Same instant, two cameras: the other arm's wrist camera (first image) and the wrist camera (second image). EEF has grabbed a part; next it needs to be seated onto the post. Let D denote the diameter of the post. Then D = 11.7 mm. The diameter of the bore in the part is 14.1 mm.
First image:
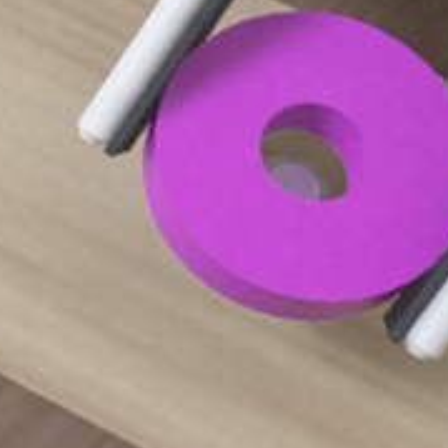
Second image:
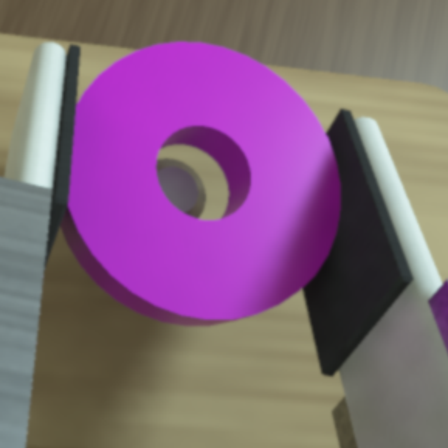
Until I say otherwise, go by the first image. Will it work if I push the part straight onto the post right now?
Yes. It's lined up and straight, so push it straight on.
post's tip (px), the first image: (291, 189)
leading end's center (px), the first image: (294, 176)
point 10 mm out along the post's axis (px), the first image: (312, 161)
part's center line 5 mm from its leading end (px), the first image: (305, 162)
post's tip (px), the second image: (174, 189)
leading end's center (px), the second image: (184, 188)
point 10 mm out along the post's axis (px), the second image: (195, 171)
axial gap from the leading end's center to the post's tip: 2.9 mm
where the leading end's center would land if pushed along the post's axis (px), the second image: (178, 193)
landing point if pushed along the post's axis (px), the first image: (288, 184)
